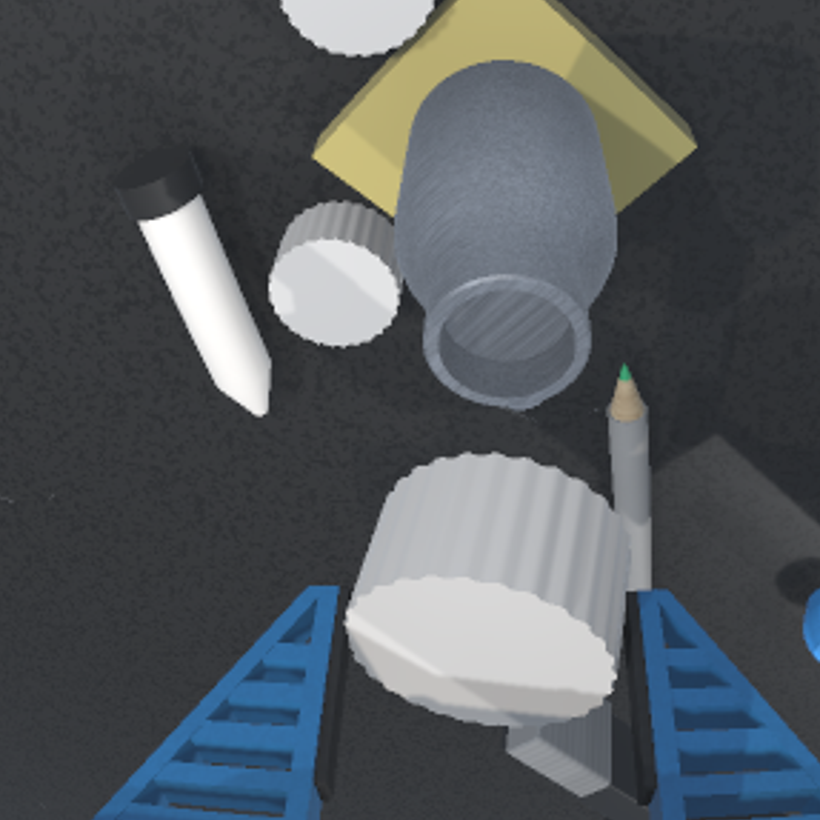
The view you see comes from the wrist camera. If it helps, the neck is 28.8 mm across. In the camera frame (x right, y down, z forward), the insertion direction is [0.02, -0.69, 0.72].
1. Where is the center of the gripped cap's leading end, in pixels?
(505,542)

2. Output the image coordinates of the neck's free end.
(507,346)

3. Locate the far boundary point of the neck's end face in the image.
(507,406)

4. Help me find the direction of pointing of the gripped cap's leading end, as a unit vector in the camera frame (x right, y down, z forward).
[0.20, -0.69, 0.70]

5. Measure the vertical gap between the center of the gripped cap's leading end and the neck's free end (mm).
43 mm

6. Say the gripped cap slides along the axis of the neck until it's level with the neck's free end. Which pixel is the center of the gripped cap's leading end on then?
(504,343)

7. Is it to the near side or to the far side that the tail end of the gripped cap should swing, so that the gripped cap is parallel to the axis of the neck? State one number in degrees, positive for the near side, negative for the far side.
0

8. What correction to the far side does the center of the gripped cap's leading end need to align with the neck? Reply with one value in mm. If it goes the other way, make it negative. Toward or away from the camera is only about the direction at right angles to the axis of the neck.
1

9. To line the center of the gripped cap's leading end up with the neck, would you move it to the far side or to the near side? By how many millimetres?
Far side, 1 mm

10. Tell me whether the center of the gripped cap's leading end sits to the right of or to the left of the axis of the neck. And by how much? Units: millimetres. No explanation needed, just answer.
0 mm

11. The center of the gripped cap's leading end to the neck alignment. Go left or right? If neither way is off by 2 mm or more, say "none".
none

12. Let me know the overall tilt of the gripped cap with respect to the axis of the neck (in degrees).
10°
